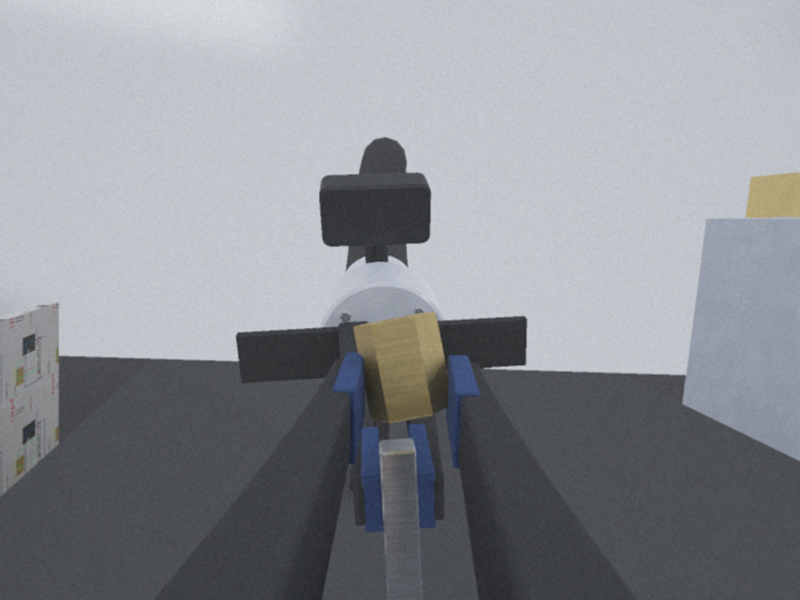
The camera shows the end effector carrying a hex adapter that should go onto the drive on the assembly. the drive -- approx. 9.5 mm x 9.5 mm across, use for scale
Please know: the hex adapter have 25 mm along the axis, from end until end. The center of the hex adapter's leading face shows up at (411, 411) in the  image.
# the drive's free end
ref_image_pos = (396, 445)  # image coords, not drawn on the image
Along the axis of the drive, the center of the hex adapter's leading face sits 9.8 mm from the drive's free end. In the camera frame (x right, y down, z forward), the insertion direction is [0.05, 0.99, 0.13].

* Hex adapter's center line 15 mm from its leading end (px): (401, 355)
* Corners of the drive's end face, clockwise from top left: (381, 440), (410, 438), (413, 450), (381, 452)
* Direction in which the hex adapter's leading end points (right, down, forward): [0.19, 0.98, -0.02]
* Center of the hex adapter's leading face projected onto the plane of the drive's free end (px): (413, 447)
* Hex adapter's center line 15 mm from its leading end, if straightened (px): (409, 356)

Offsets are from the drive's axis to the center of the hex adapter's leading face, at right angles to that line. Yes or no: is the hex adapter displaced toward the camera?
Yes

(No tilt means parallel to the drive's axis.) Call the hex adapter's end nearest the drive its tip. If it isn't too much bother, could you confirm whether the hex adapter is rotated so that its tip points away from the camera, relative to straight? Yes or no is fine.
No

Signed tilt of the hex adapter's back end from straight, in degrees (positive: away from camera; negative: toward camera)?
+8°

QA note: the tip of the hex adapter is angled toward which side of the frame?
Right

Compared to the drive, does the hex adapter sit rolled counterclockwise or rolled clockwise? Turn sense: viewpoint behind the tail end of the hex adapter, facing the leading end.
Clockwise

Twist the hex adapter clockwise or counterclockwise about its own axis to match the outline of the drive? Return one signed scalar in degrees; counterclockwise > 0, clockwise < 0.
4
